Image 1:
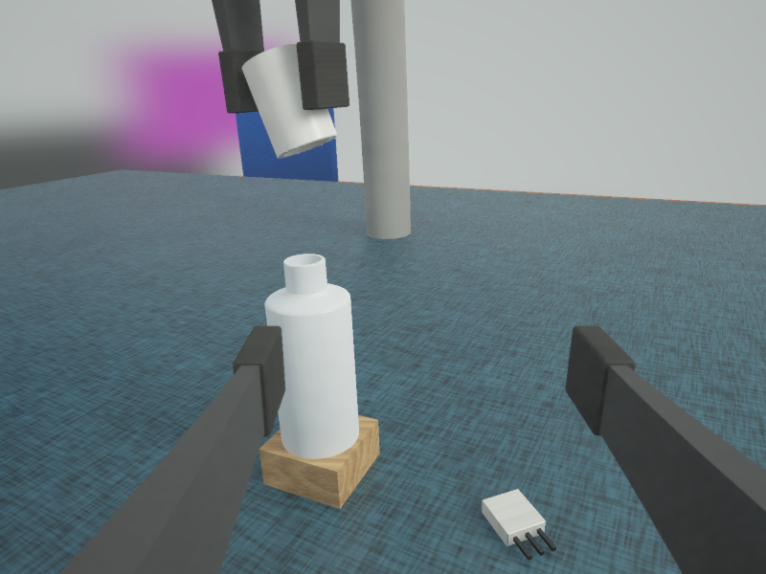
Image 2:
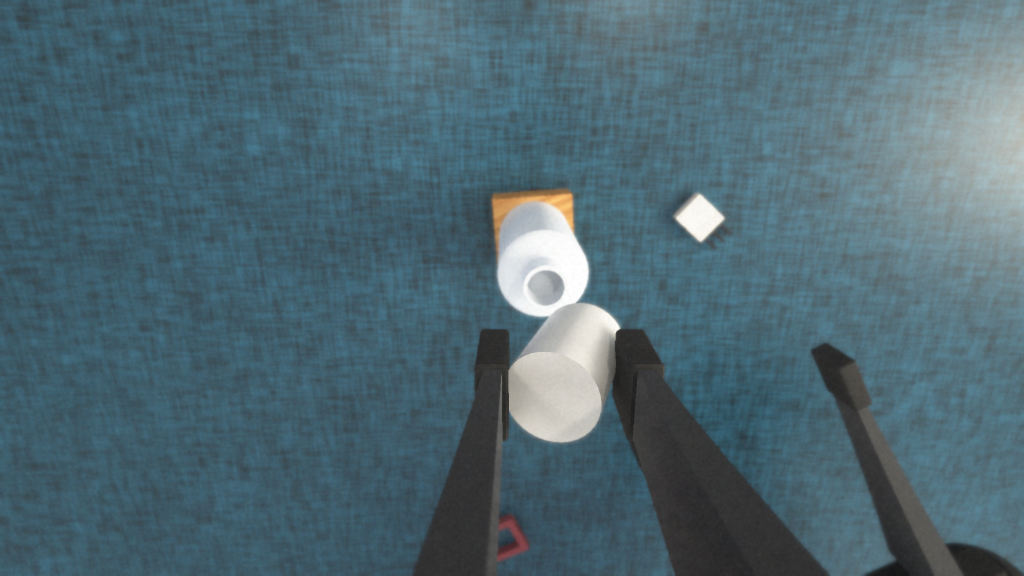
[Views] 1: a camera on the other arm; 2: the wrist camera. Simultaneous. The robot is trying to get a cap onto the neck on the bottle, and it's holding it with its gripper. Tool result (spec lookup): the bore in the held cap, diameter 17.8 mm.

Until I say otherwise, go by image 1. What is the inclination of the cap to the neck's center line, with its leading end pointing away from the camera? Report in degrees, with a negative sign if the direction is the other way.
-12
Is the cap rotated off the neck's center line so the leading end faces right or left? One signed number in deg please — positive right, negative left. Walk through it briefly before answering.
Leading end at [307, 147]
30 mm back along its center line: [274, 61]
If it were straight, that would be at [299, 54]
The difference has a component of 25.9 px left
At about 3.02 px/mm, that's 25.9 / 3.02 = 8.6 mm
Its tail end leans asin(8.6 / 30) = 17° that way, so its leading end points right
Answer: 17
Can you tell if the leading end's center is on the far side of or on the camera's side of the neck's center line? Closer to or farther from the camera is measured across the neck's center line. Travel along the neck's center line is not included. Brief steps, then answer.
Image 1: leading end at [307, 147], neck at [304, 259]
Image 2: leading end at [582, 341], neck at [545, 288]
Let g be the gap along the axis, d the offset away from image 1's camera, and s the offset to the right in image 1
s ≈ 4.9 mm
In image 1 it looks 39.1 mm out along the axis: 0.96 g + 0.29 d = 39.1
In image 2 it looks 16.1 mm out along the axis: 0.32 g - 0.86 d - 0.4 s = 16.1
Solving: g = 42.3 mm, d = -5.3 mm
Answer: Camera's side
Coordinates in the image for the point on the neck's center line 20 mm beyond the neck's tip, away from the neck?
[299, 208]
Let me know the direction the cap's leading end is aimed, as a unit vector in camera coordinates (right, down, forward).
[0.35, 0.92, 0.19]
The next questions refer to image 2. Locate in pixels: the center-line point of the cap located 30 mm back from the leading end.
[552, 395]
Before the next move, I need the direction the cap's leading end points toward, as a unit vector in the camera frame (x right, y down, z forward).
[0.33, -0.32, 0.89]
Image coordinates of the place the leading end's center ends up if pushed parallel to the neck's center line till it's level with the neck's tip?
[566, 291]
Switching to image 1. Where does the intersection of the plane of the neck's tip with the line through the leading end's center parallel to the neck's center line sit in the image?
[317, 262]
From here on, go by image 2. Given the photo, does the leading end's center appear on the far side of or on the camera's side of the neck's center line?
Far side
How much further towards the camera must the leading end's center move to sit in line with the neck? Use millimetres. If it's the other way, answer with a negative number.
3.0
